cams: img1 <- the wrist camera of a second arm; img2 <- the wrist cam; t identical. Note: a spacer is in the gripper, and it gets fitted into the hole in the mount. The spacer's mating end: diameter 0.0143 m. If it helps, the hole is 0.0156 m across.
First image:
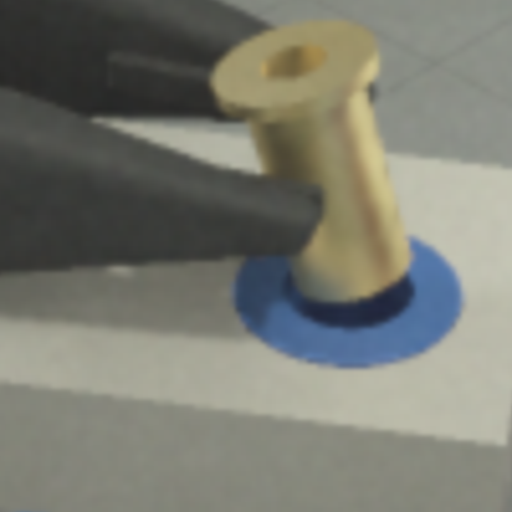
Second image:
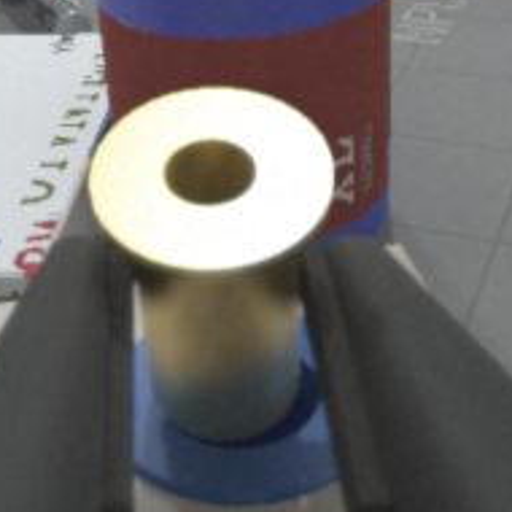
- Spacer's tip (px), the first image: (353, 267)
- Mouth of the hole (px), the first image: (348, 288)
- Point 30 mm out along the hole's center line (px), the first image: (358, 78)
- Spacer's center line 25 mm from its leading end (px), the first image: (301, 87)
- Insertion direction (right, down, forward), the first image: [-0.07, 0.84, 0.54]
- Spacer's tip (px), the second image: (224, 373)
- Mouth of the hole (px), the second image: (239, 390)
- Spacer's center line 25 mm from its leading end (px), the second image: (211, 200)
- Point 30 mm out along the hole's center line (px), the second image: (221, 117)
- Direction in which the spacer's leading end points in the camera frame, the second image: [0.09, 0.74, 0.66]
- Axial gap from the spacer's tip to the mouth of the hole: 2 mm
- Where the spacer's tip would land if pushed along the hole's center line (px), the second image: (225, 391)
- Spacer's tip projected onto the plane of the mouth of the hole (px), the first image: (352, 281)

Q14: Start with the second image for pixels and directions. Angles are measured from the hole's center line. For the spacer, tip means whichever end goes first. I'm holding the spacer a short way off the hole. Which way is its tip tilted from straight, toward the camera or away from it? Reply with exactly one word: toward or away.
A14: away

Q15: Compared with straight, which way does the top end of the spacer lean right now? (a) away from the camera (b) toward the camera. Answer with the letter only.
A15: b

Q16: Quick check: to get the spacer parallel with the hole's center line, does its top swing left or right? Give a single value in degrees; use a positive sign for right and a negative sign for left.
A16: 0

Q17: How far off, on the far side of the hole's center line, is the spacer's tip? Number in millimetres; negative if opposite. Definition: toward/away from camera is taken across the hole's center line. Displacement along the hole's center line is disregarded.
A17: 0

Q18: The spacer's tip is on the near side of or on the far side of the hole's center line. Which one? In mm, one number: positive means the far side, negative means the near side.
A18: 0

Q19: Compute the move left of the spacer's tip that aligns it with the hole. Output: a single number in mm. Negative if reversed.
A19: -1

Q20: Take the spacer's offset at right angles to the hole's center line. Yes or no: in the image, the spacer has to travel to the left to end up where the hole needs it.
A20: No

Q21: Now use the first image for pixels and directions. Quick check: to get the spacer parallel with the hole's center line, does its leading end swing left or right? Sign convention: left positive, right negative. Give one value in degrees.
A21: 16

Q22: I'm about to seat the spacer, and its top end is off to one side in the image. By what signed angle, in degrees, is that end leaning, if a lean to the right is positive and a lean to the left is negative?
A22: -16°
